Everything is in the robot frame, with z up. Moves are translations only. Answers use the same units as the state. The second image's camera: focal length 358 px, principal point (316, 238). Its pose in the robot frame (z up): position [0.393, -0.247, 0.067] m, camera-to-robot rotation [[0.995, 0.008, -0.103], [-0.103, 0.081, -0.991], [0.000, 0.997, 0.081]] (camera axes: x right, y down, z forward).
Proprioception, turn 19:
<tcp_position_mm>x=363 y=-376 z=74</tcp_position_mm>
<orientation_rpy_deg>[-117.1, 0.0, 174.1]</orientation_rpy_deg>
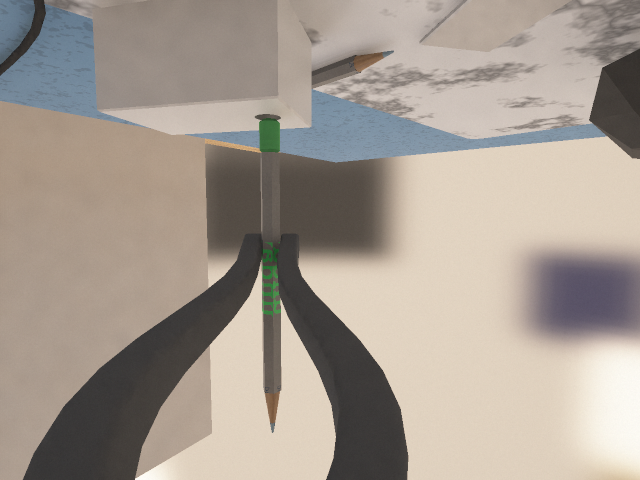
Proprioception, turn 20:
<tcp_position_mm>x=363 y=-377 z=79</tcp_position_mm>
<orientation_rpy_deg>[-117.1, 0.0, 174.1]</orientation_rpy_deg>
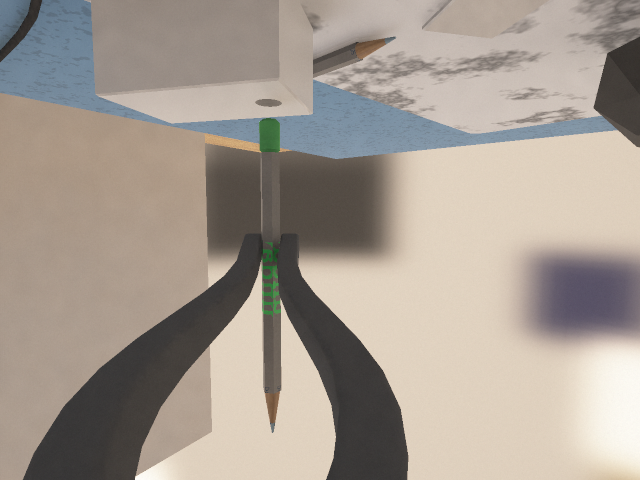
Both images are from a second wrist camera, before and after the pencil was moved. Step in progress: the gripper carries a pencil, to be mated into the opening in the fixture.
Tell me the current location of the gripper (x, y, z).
x=363 y=-377 z=79
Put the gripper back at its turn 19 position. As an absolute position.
x=363 y=-376 z=74
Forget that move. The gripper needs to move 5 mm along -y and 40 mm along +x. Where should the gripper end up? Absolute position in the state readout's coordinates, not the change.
x=403 y=-382 z=79
